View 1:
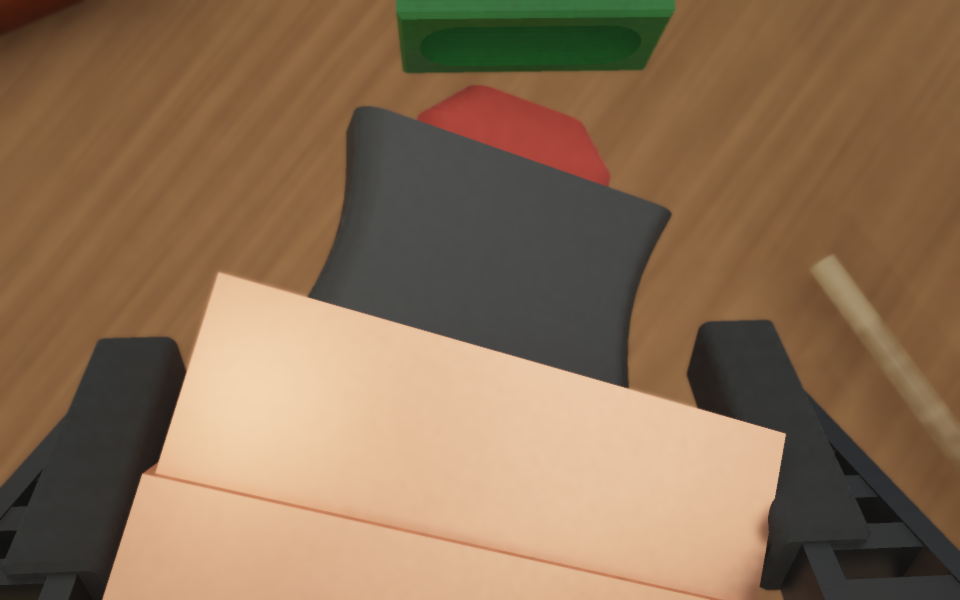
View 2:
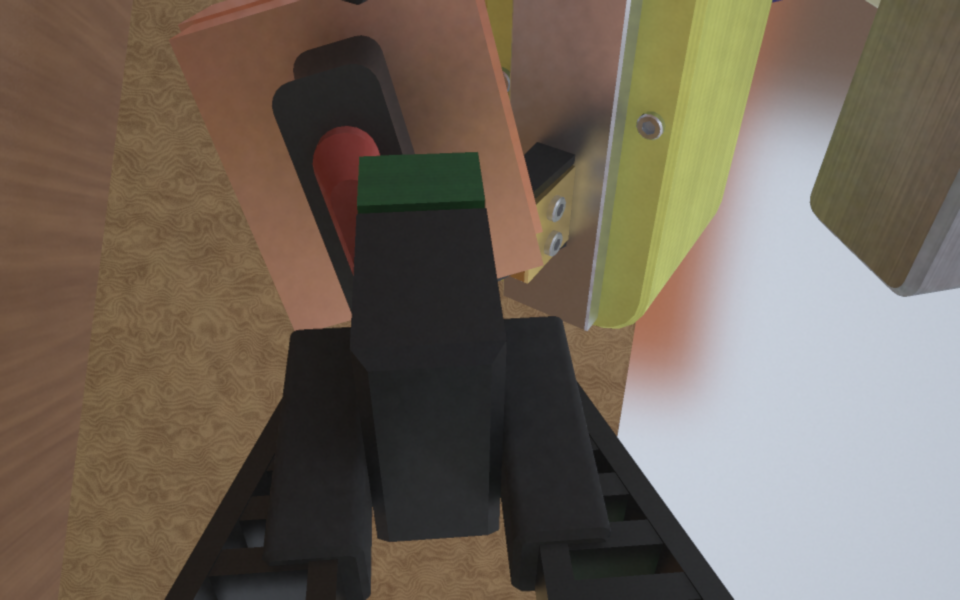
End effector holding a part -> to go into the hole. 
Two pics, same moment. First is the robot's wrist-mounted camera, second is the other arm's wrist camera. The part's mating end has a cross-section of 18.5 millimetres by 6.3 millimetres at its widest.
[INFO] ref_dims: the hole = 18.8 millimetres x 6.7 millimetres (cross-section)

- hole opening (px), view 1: (530, 46)
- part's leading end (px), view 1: (525, 110)
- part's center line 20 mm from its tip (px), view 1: (472, 321)
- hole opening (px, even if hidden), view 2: (424, 253)
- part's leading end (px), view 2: (364, 235)
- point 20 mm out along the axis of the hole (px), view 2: (418, 141)
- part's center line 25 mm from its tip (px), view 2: (372, 160)
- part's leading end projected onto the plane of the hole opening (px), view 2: (363, 256)
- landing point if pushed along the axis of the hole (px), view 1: (523, 77)
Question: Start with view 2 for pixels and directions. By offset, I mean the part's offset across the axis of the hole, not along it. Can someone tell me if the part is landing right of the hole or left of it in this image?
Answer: It's landing left of it.
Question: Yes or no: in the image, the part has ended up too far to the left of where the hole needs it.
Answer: Yes
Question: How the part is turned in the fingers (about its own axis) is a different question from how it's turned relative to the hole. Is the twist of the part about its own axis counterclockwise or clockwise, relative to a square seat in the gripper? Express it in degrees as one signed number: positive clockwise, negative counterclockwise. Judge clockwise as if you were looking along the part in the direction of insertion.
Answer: 14
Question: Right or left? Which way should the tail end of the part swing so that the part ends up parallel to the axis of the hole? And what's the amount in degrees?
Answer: 0 deg
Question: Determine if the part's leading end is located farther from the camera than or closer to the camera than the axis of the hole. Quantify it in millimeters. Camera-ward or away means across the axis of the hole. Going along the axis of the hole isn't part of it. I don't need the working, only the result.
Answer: 0.4 mm farther
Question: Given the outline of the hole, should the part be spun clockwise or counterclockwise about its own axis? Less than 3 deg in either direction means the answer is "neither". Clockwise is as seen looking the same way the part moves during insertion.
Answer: counterclockwise
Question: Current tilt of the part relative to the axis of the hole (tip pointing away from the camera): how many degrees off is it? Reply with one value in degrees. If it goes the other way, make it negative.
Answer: -16
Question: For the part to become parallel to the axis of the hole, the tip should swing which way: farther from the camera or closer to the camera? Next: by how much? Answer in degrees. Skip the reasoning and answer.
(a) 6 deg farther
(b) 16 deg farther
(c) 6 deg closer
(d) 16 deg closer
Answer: b
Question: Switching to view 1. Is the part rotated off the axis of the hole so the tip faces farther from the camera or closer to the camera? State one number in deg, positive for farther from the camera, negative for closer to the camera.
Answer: 1
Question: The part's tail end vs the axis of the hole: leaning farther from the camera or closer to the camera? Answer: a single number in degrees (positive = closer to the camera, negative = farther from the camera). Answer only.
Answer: 1
